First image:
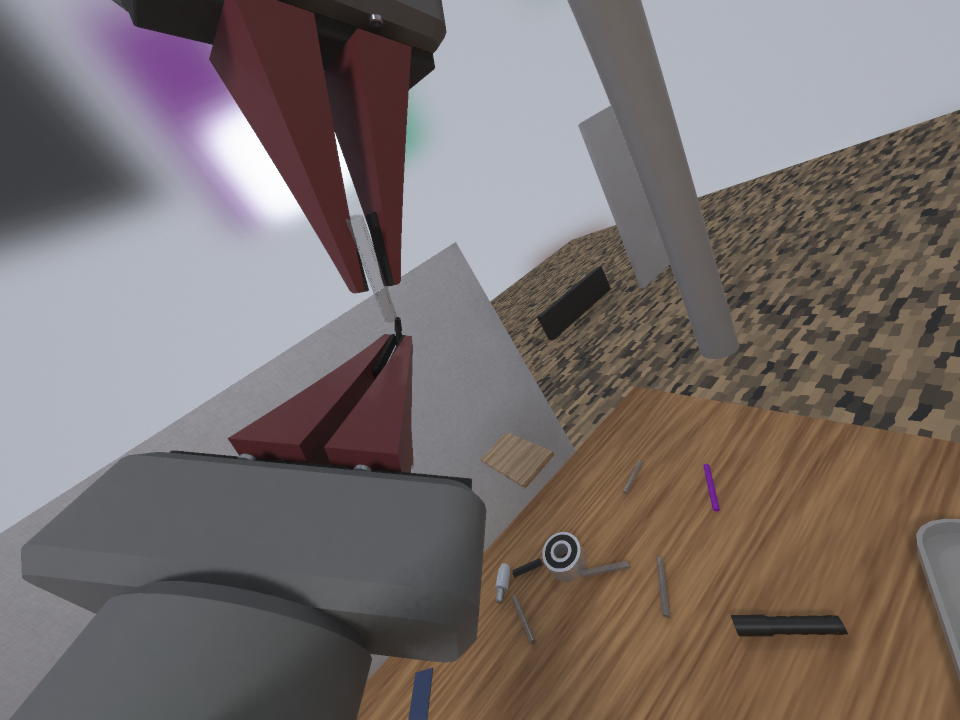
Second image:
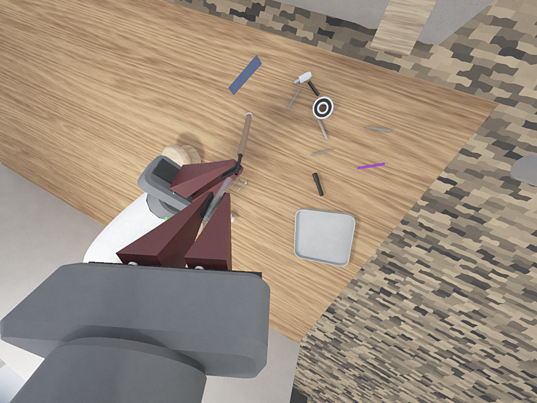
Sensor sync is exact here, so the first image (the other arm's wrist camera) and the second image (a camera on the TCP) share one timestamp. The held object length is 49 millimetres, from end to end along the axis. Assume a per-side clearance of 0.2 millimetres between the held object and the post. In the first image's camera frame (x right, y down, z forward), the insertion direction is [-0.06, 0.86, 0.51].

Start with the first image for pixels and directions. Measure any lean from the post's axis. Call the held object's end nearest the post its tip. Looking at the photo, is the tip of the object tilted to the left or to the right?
To the right.
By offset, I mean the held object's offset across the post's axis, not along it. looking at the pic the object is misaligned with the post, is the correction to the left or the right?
to the right
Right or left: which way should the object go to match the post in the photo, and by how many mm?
Right, 3.3 mm
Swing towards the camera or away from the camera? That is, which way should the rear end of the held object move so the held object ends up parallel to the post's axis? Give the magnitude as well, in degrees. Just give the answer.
12° away
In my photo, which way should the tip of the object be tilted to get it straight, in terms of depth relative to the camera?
Toward the camera
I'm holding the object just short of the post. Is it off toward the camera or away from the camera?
It's off toward the camera.
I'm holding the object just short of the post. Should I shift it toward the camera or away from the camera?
I should shift it away from the camera.
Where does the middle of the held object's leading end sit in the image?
[390, 318]
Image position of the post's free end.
[397, 318]
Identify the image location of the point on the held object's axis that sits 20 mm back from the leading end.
[377, 283]
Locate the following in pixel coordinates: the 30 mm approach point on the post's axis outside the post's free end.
[393, 259]
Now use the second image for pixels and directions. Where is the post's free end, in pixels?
[236, 174]
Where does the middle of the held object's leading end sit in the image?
[229, 179]
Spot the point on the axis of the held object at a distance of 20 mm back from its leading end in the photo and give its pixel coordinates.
[220, 194]
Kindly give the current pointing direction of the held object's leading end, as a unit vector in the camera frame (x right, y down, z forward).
[0.34, -0.80, 0.50]
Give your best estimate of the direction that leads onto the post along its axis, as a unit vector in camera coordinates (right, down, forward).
[0.06, -0.81, 0.59]
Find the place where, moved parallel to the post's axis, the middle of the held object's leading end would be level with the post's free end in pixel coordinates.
[230, 176]
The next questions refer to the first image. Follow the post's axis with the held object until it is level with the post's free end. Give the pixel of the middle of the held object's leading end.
[391, 324]
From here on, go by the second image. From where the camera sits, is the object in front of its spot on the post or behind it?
behind
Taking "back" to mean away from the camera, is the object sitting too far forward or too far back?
too far back
